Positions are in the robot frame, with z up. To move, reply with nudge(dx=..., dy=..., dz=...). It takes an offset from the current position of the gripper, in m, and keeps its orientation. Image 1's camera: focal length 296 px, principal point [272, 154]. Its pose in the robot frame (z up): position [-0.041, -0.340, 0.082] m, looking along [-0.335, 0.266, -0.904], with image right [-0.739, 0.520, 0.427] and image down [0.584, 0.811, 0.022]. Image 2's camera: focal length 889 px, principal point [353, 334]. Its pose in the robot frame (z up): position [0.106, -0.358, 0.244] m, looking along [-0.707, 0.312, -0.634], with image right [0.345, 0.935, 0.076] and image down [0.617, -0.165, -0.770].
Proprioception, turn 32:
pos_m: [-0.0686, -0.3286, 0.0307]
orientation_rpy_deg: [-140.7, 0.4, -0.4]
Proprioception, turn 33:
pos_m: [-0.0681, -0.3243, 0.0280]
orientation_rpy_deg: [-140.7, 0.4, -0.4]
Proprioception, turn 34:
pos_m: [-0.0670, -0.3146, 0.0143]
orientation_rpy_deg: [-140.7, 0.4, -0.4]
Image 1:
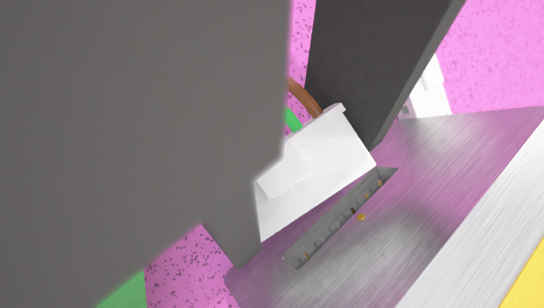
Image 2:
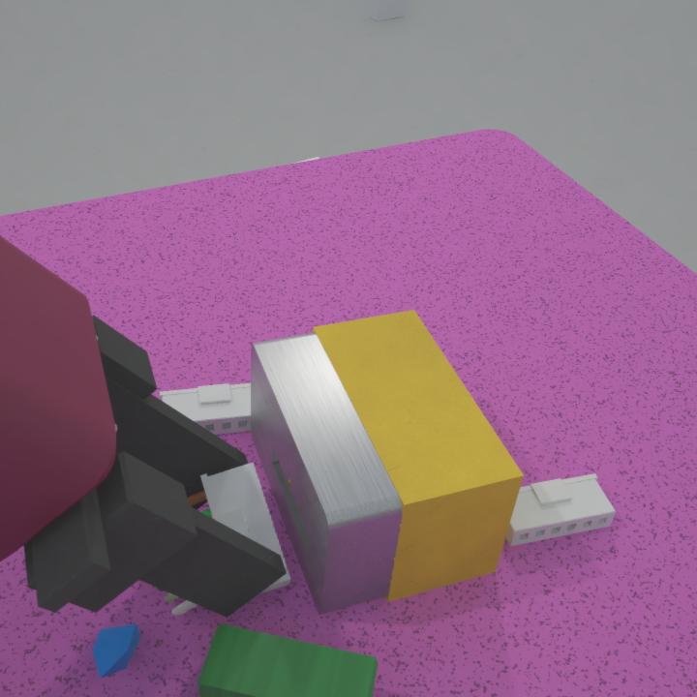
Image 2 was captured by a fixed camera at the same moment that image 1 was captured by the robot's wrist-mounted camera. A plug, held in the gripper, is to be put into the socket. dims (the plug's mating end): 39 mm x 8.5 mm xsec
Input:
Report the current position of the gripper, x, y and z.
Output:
[-0.0670, -0.3146, 0.0143]
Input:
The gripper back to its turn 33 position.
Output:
nudge(dx=-0.0011, dy=-0.0097, dz=0.0137)
